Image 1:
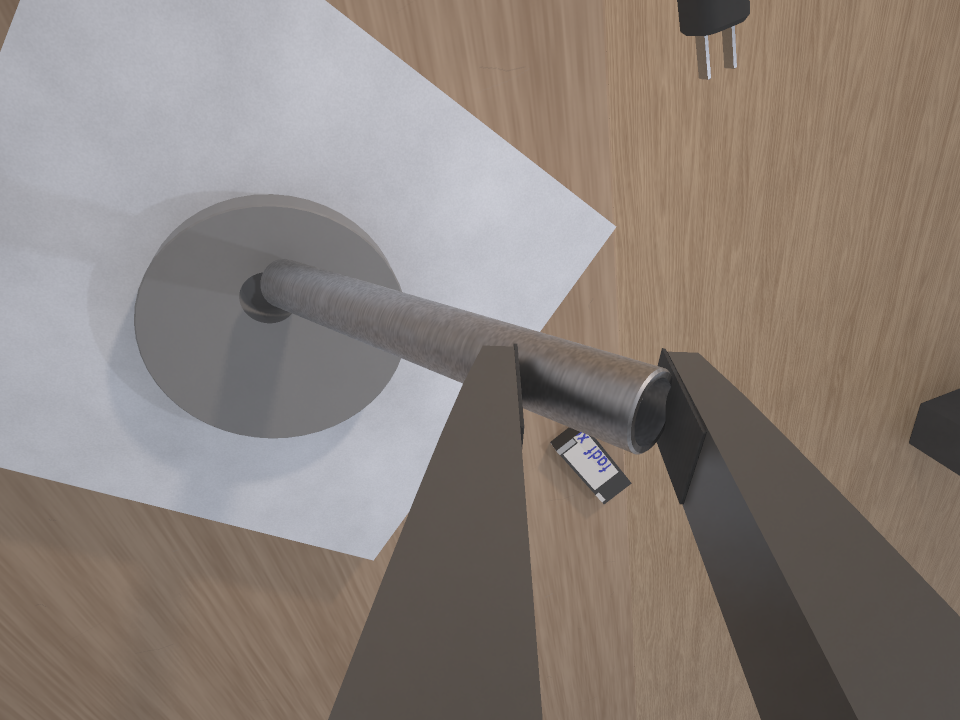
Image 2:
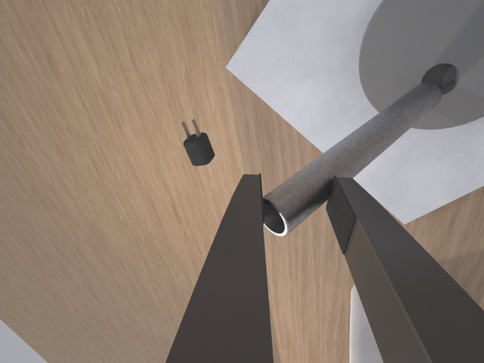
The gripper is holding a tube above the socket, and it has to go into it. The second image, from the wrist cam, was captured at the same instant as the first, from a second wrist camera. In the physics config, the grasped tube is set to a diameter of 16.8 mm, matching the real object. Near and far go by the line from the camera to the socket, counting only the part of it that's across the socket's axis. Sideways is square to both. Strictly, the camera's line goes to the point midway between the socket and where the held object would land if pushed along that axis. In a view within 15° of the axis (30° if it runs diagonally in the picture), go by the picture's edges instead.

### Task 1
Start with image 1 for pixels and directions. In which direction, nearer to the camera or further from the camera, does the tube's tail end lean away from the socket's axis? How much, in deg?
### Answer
Nearer, 11 deg
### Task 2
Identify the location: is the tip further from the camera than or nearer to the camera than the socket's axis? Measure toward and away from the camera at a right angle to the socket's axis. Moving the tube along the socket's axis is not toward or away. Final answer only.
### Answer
Nearer
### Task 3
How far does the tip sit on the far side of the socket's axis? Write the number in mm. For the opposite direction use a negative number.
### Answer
-9
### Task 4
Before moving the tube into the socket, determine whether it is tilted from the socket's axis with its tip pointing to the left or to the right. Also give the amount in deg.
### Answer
Left, 27 deg
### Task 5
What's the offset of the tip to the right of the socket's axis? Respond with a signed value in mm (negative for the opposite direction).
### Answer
5
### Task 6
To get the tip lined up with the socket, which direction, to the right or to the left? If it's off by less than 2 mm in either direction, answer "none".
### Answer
Left
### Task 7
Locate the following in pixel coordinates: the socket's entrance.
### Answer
(268, 298)
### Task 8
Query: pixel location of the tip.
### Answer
(284, 283)
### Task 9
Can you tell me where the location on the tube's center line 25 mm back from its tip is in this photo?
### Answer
(323, 297)
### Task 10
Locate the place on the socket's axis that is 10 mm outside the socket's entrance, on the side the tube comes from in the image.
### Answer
(268, 309)
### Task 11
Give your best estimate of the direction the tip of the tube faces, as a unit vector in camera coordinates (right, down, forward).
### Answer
[-0.72, -0.26, 0.65]
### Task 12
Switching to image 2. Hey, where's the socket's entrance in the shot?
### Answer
(440, 80)
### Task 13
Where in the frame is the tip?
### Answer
(425, 96)
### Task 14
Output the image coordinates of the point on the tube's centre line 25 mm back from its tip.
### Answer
(407, 111)
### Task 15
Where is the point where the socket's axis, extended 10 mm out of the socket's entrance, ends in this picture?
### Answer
(443, 85)
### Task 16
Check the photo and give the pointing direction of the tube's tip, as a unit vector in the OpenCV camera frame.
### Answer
[0.73, -0.48, 0.49]
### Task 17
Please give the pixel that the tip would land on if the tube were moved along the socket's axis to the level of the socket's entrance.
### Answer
(423, 92)
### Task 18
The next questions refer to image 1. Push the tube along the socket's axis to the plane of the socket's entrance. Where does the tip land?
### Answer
(283, 275)
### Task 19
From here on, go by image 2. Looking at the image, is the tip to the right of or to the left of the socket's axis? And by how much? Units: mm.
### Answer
Left, 10 mm
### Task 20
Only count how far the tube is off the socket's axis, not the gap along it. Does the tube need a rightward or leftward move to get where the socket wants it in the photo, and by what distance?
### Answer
Rightward, 10 mm
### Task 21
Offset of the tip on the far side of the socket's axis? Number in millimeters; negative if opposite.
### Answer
2
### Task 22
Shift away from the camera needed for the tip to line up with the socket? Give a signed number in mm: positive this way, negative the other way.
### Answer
-2
